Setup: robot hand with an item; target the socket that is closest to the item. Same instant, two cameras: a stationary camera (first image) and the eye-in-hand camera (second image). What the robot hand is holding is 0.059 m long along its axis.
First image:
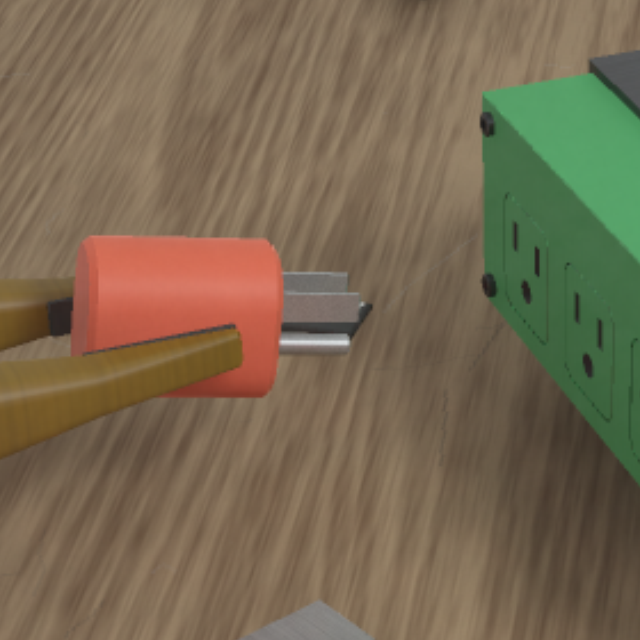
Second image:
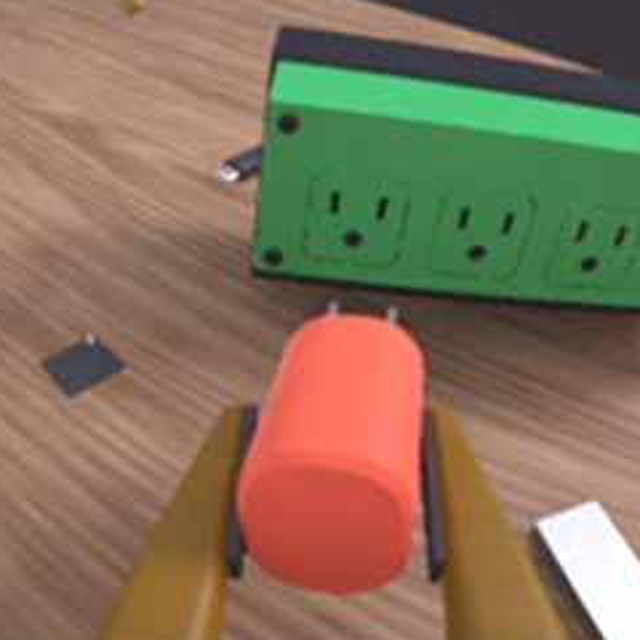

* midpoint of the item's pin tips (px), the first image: (351, 319)
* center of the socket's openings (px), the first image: (526, 268)
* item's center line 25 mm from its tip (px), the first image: (237, 318)
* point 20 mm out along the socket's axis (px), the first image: (442, 285)
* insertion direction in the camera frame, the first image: [0.91, -0.17, 0.37]
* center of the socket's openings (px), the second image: (355, 221)
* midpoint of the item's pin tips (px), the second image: (362, 336)
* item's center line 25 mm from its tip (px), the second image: (348, 405)
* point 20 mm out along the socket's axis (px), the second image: (356, 266)
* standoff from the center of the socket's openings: 42.0 mm
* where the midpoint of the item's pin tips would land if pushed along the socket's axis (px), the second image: (359, 231)
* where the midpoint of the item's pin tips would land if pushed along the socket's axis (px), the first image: (528, 283)

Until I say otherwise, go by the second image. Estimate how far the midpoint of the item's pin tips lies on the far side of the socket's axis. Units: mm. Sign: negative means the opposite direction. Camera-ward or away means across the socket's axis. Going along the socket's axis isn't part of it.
3.1

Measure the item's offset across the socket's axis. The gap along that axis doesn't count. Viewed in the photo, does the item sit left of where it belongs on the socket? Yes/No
No

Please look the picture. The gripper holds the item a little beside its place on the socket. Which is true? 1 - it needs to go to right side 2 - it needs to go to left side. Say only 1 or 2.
2

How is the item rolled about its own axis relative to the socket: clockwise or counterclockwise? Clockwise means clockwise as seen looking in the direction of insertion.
counterclockwise

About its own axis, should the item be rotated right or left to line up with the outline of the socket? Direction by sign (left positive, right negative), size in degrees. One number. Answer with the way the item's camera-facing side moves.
-7

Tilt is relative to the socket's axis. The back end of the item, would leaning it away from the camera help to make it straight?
Yes

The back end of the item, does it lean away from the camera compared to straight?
No

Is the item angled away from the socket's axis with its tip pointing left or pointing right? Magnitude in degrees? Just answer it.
6° right

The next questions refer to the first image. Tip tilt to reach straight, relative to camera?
2° away from the camera.

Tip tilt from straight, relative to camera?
2° toward the camera.
